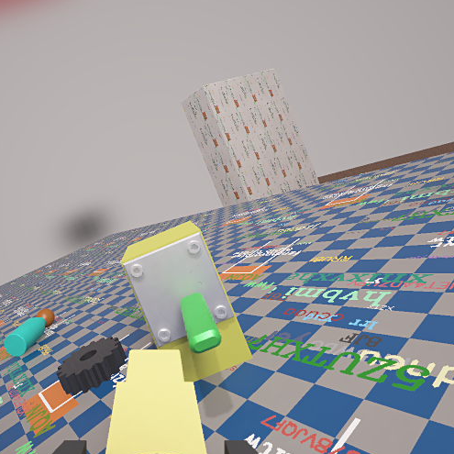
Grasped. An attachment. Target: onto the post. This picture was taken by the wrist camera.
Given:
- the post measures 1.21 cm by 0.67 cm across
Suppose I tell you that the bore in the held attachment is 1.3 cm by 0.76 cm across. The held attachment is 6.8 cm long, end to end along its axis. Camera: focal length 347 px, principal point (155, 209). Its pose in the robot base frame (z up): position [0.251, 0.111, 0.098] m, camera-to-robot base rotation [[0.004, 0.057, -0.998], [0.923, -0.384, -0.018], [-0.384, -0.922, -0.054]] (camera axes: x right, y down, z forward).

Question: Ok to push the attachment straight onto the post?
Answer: Not yet. Tilt the attachment's back end 4 deg nearer to the camera, pivoting on its leading end. Twist it 23 deg anticlockwise, as seen from its back end. Move the attachment 19 mm to the right and 5 mm nearer to the camera. Then slide it straight on.

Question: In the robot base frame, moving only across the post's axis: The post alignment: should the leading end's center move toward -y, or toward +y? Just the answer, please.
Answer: +y

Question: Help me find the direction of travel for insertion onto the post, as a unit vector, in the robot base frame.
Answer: [-1.00, 0.00, 0.00]

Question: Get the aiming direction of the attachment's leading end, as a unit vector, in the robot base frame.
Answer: [-1.00, 0.02, 0.06]

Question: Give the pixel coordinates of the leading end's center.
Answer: (154, 365)

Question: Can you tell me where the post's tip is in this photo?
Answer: (206, 343)

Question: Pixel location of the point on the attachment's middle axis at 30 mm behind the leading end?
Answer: (155, 429)

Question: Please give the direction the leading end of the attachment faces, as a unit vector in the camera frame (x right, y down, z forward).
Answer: [-0.01, -0.12, 0.99]

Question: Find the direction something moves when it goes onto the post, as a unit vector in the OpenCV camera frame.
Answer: [0.00, -0.06, 1.00]

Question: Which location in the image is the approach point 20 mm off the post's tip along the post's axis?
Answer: (216, 373)

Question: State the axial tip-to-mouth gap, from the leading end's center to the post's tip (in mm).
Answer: 1 mm

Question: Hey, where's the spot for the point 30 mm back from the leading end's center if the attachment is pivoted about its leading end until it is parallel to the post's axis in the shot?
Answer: (154, 422)

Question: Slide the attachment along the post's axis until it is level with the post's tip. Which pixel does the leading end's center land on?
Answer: (154, 365)
